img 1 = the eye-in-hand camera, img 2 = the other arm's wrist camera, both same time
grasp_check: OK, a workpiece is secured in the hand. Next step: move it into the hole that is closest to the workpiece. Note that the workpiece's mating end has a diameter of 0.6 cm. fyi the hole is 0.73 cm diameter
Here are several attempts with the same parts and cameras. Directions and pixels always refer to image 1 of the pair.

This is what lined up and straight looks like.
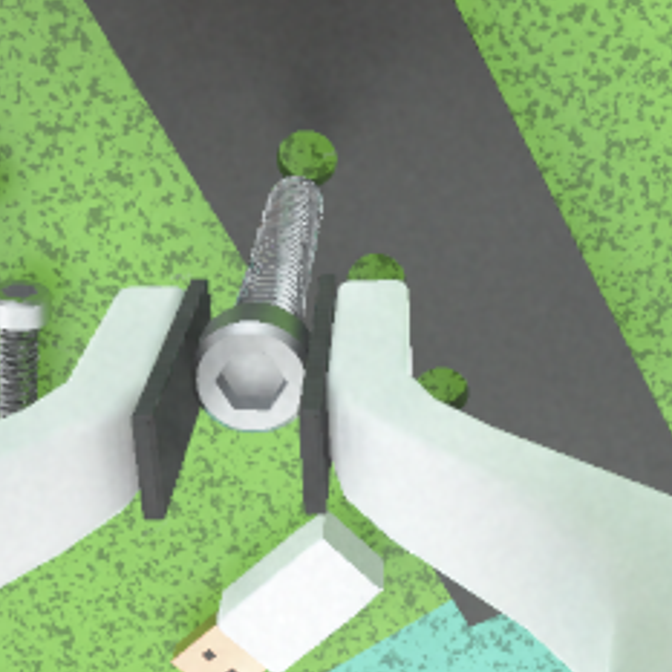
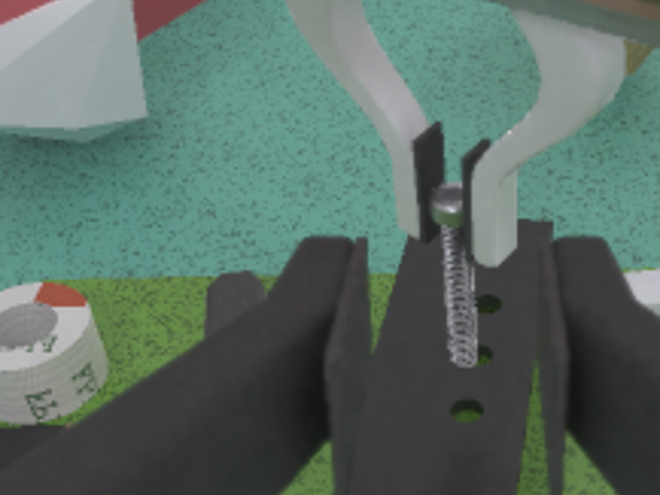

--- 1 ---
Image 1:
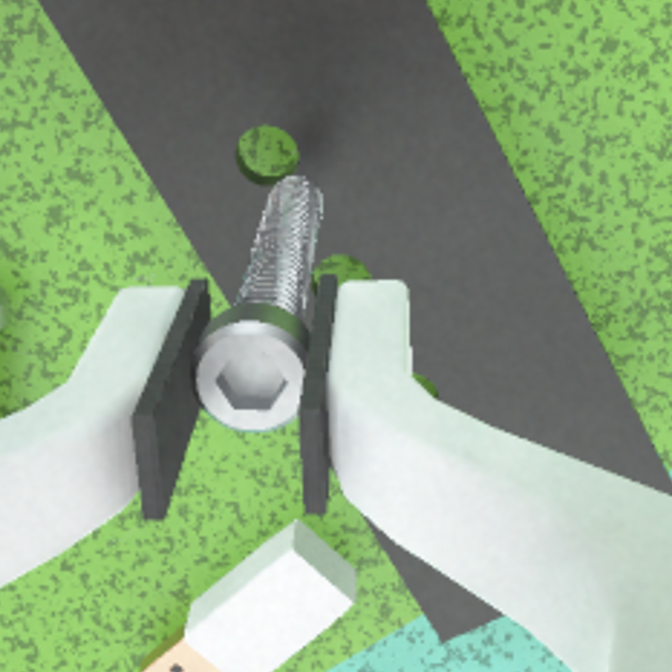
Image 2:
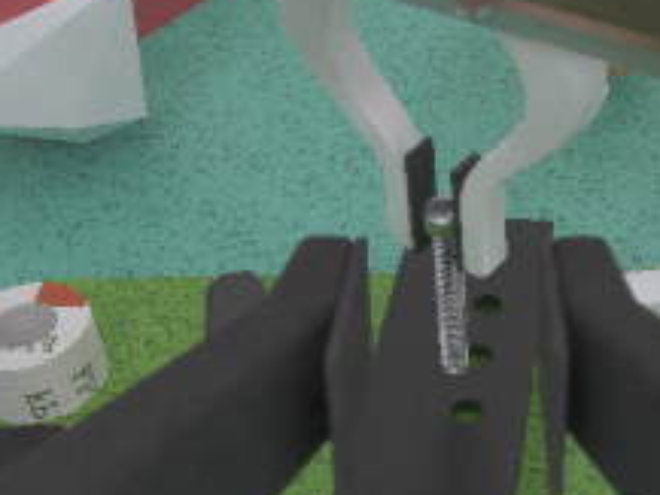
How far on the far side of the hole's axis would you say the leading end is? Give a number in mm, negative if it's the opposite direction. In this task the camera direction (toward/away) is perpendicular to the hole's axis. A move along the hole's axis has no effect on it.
1
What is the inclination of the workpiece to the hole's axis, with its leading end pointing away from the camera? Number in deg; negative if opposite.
0.0

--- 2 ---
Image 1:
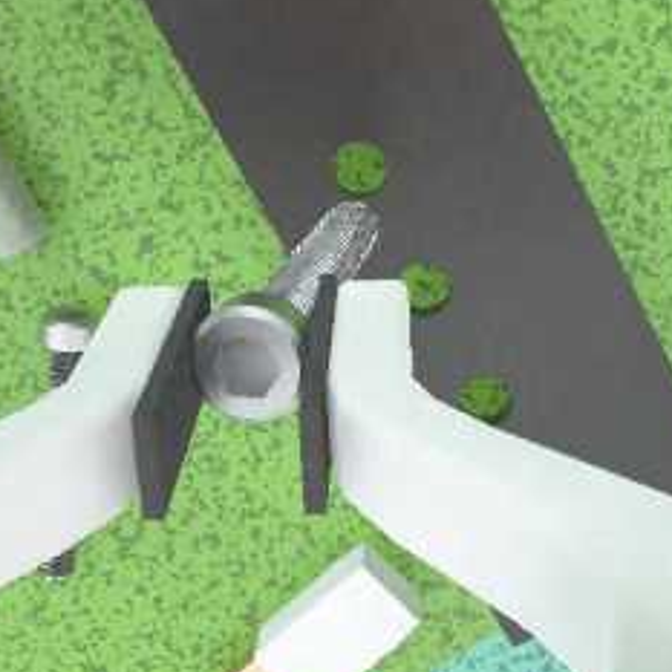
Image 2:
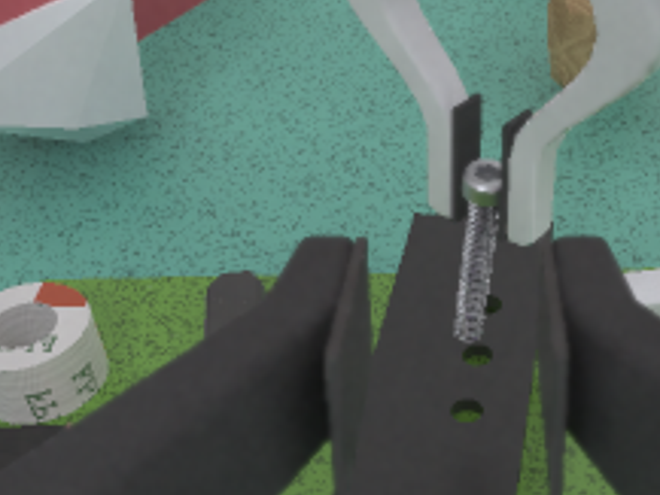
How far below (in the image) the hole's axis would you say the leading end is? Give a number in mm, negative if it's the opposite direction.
2
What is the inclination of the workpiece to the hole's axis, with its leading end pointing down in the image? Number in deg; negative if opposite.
-0.6

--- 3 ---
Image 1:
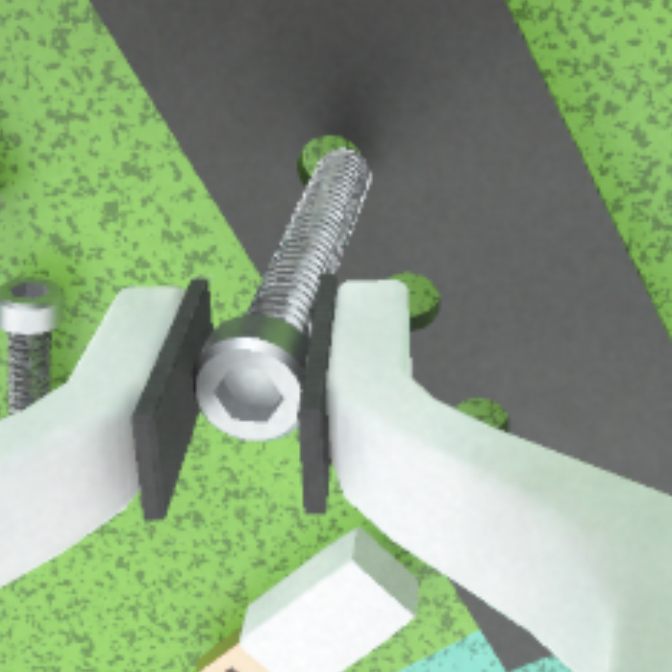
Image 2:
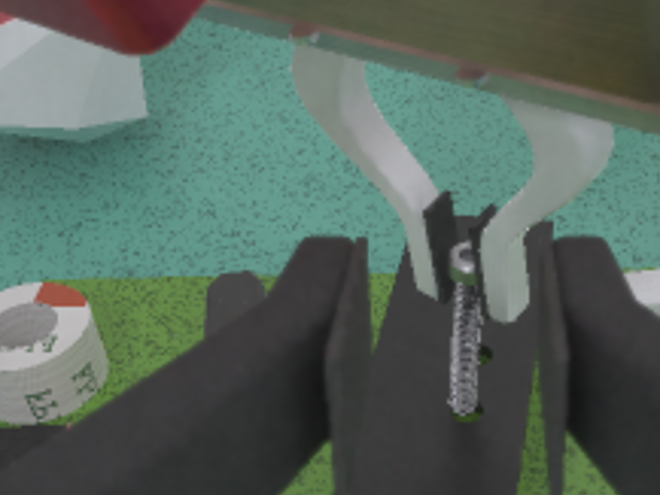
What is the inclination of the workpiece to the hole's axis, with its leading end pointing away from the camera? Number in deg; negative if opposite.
-4.1

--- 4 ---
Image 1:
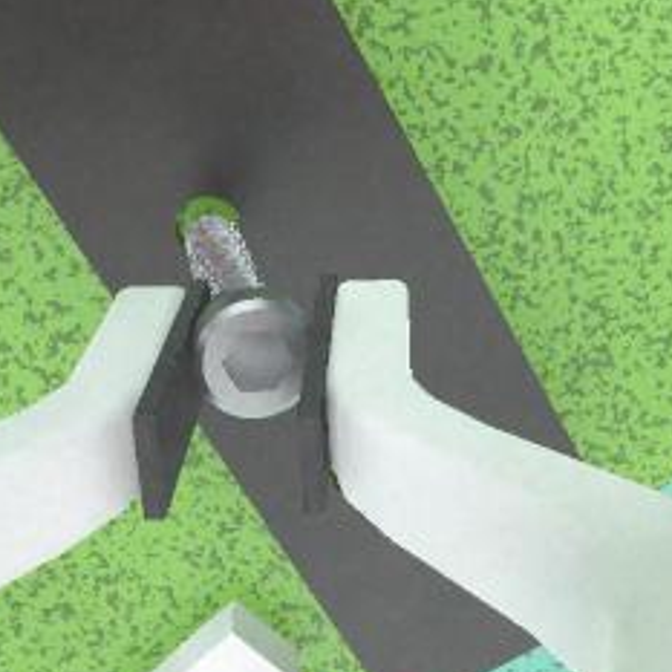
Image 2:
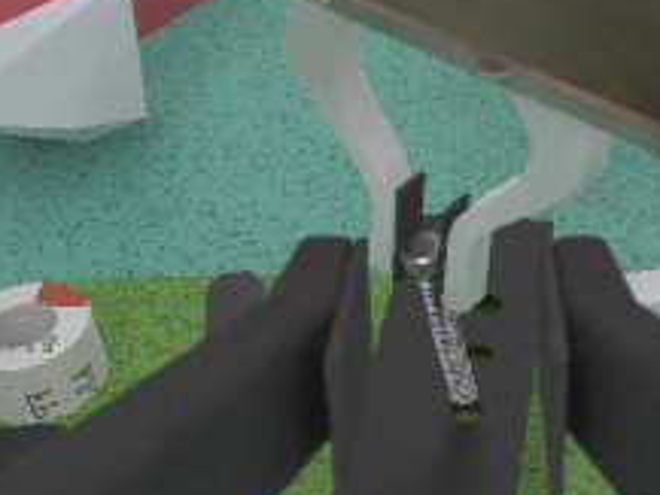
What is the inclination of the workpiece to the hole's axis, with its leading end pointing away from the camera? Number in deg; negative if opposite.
6.1

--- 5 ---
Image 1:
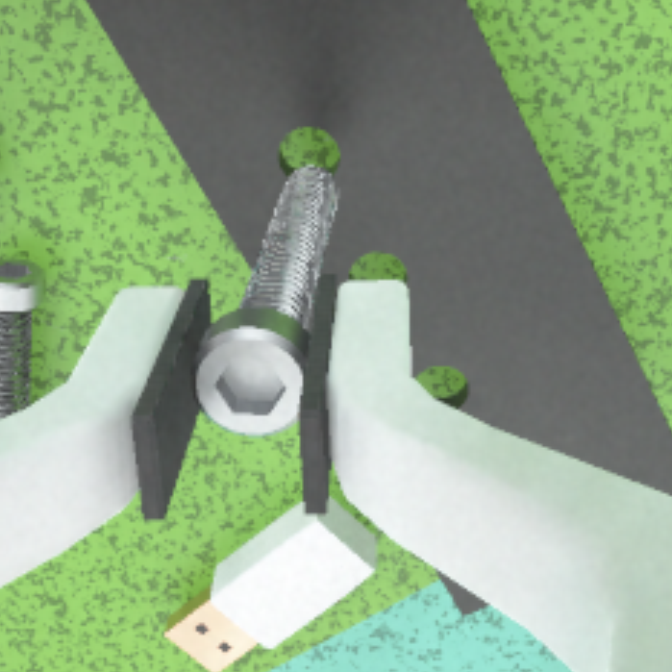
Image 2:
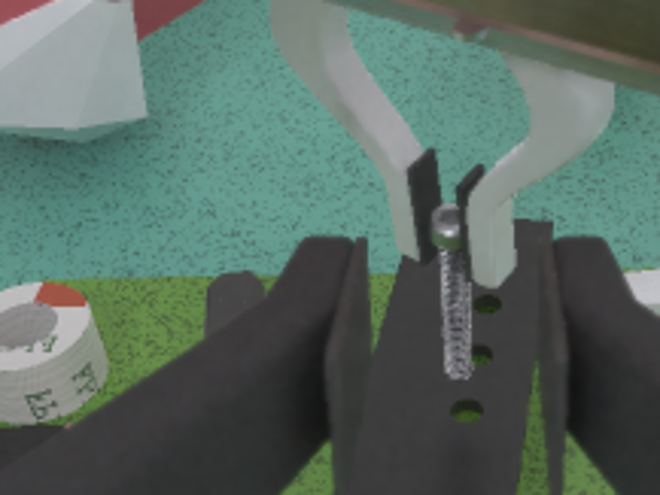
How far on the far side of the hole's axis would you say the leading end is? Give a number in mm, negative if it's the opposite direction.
-1
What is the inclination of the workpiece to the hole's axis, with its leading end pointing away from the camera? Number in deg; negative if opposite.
1.2
